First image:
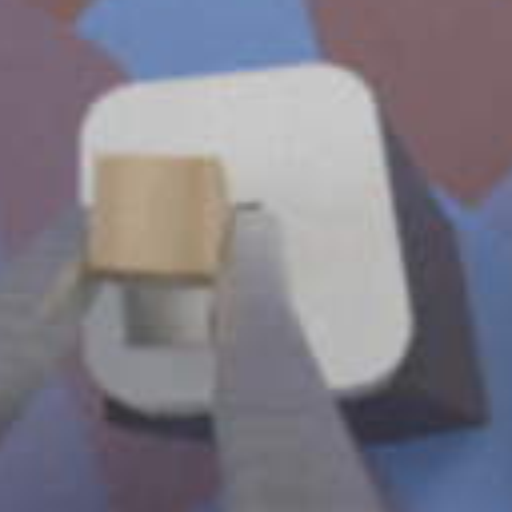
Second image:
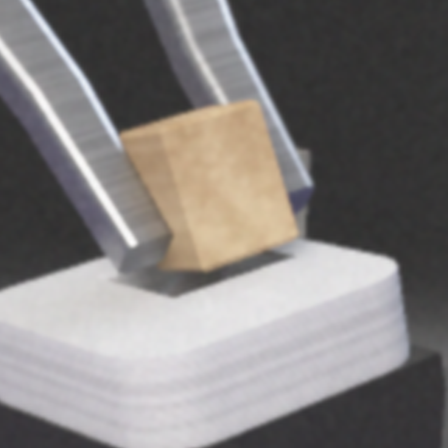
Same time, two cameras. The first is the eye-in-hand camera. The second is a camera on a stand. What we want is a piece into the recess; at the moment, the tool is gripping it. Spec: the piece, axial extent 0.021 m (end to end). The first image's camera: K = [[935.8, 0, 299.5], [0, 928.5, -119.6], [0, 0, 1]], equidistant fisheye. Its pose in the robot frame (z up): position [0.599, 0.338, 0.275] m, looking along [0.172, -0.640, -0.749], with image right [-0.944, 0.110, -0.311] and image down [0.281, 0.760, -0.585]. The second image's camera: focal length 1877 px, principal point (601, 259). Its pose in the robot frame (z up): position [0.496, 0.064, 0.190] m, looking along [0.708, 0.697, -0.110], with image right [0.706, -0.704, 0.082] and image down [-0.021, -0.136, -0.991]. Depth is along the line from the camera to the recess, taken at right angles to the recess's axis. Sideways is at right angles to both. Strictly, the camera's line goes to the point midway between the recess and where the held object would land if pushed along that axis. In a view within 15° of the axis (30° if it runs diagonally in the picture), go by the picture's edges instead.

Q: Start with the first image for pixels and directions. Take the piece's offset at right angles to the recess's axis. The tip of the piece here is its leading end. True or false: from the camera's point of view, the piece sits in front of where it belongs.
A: False
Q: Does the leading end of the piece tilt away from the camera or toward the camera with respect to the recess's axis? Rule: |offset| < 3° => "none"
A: away
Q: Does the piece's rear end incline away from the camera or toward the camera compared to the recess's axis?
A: toward
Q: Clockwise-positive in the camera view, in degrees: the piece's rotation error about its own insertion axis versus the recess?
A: 7°
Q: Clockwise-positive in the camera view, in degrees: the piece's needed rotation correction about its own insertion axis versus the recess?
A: -7°
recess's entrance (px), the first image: (195, 276)
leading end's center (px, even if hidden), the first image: (174, 236)
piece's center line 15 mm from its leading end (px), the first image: (159, 221)
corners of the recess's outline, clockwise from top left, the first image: (124, 218), (258, 205), (271, 335), (129, 347)
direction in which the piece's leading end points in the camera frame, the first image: [0.00, 0.49, 0.87]
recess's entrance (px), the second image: (195, 266)
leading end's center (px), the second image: (229, 256)
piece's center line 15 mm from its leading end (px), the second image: (199, 158)
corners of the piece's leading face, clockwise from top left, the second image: (165, 271), (250, 241), (293, 240), (206, 271)
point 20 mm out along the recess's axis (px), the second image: (172, 136)
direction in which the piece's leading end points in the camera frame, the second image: [0.25, 0.95, 0.18]
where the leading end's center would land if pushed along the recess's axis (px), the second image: (231, 267)
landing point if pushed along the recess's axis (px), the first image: (176, 240)
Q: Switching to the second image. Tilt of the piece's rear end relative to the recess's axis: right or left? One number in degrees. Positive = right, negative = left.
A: -7
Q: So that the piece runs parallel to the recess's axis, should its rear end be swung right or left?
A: right
